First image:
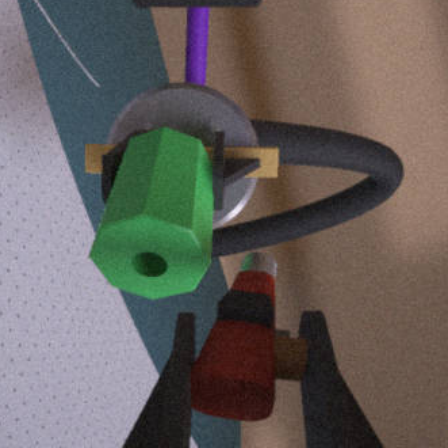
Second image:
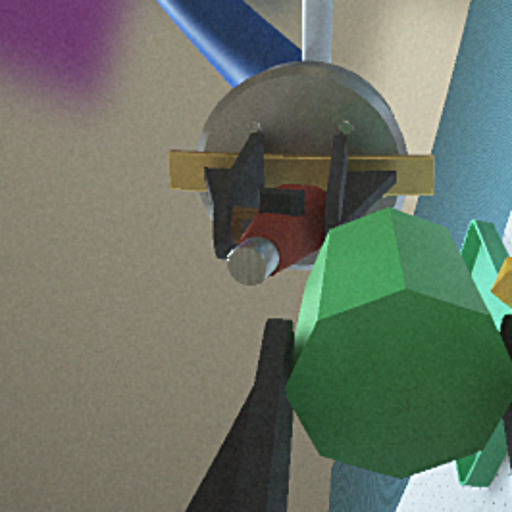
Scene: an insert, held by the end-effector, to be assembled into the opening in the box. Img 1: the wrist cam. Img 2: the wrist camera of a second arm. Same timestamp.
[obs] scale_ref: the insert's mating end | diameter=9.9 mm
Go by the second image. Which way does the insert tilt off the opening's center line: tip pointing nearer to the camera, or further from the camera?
Further
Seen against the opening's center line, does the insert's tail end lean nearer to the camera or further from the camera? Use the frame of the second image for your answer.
Nearer
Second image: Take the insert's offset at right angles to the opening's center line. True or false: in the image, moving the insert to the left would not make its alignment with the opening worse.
False
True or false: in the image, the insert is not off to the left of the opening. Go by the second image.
False
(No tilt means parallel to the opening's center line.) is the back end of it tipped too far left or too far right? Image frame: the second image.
right
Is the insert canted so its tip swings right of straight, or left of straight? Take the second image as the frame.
Left
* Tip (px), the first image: (259, 263)
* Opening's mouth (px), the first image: (149, 265)
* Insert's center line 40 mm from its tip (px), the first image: (232, 382)
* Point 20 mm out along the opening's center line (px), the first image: (139, 317)
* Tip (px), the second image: (246, 266)
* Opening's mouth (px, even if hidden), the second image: (387, 286)
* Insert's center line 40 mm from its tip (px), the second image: (295, 221)
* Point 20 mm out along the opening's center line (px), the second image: (383, 258)
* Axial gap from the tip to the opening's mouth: 1.9 mm
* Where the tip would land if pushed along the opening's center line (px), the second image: (245, 269)
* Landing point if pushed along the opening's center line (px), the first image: (258, 258)
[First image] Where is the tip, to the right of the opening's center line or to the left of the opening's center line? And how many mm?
Right, 31.1 mm
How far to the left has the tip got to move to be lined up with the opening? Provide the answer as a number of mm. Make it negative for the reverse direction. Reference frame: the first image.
31.1
